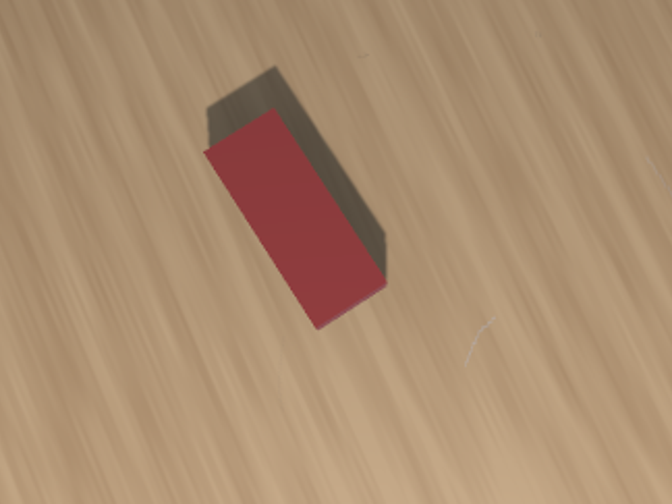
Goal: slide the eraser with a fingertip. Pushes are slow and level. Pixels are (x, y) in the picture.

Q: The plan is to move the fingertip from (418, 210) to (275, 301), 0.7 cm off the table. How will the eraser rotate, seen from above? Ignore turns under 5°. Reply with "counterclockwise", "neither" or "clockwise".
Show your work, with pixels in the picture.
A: In the picture, it goes mostly left.
The center of mass is at (296, 220).
The push's line passes below the center of mass.
Pushing left, below the center of mass, turns it clockwise.
Answer: clockwise
